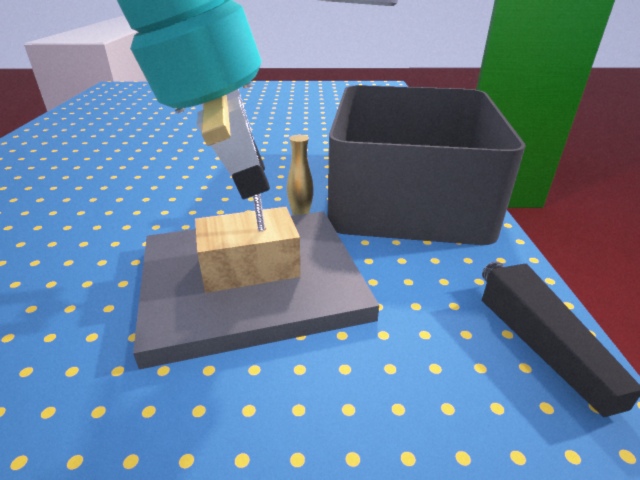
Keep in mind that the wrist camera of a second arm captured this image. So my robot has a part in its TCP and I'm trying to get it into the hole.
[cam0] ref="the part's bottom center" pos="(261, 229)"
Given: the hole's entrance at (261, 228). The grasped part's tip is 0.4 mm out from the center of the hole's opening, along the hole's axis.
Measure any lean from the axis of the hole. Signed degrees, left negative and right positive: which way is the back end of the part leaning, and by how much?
-3°
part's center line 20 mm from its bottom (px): (257, 201)
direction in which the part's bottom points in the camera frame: [0.07, 0.88, 0.48]
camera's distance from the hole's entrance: 27.2 cm
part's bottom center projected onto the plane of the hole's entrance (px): (261, 230)
